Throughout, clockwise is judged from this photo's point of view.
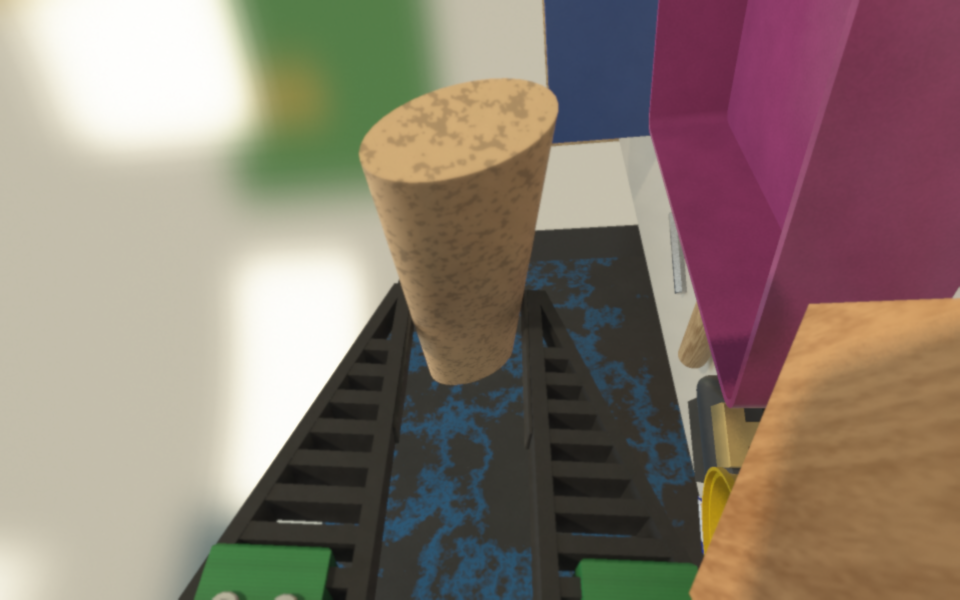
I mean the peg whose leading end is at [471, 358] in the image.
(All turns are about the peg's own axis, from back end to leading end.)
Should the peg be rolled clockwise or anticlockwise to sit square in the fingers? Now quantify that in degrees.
24° clockwise
